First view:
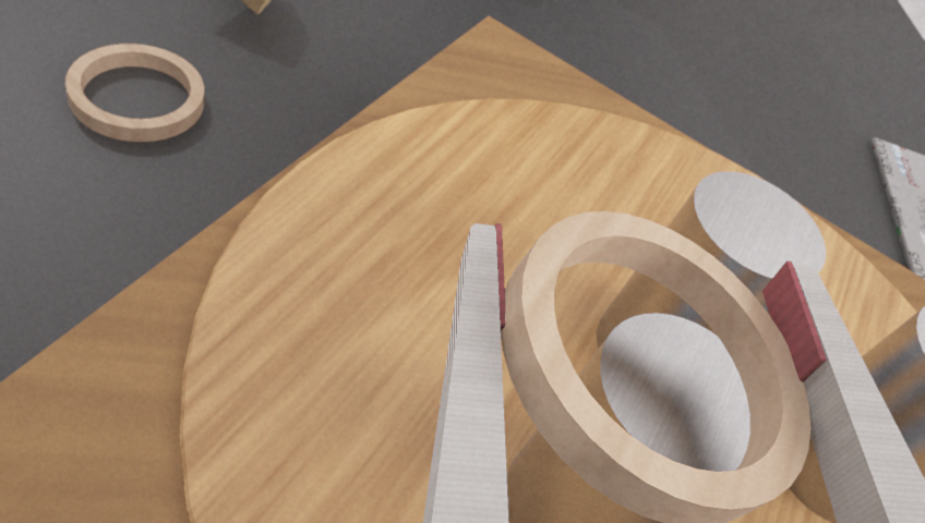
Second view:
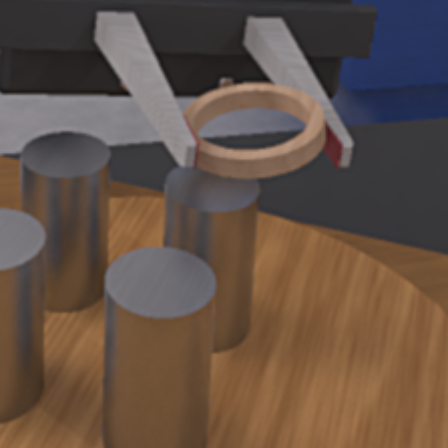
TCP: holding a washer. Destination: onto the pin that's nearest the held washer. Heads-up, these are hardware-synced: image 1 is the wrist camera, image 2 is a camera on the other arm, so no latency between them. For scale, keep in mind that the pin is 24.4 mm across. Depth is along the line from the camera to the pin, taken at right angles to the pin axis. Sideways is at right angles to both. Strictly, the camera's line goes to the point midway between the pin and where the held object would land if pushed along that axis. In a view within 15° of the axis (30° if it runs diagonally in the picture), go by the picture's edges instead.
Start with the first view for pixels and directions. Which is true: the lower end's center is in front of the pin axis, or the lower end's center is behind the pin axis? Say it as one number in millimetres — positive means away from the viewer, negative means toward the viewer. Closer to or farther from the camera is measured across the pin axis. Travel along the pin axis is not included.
-11.4

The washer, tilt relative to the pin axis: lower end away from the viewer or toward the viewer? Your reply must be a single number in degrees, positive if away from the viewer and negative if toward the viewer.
-6

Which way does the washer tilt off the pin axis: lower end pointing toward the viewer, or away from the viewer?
toward
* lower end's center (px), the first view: (643, 366)
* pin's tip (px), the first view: (684, 388)
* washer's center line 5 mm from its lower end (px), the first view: (669, 345)
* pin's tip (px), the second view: (212, 185)
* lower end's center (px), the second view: (252, 137)
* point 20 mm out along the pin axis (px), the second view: (216, 114)
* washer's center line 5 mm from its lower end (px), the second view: (251, 120)
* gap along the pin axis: 10.0 mm
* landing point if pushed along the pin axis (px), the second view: (250, 172)
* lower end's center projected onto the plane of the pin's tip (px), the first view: (607, 407)

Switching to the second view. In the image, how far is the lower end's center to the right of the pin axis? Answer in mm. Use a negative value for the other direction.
9.8
